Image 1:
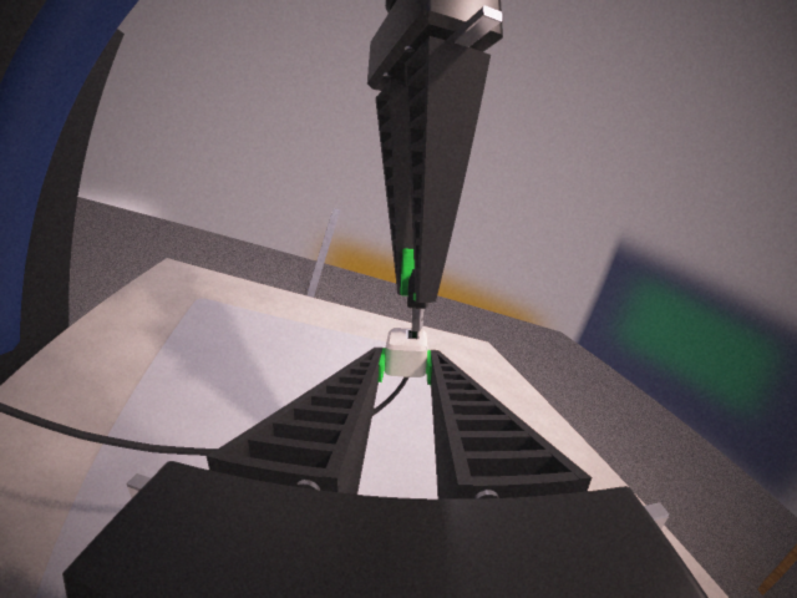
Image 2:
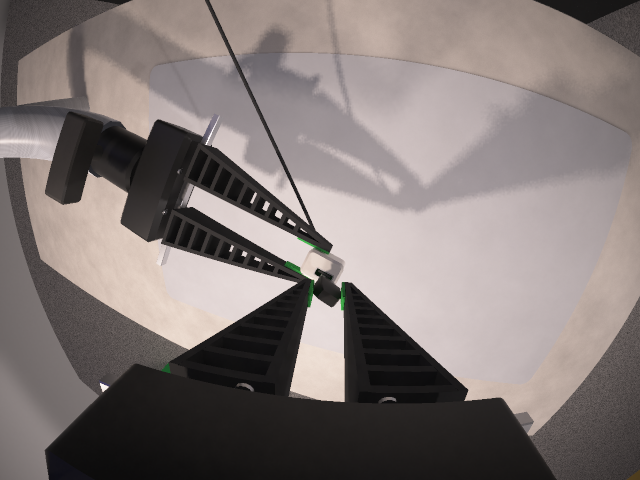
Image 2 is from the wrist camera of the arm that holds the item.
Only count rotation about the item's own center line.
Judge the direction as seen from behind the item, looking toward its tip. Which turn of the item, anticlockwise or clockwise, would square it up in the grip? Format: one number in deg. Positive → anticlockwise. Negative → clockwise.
31.9
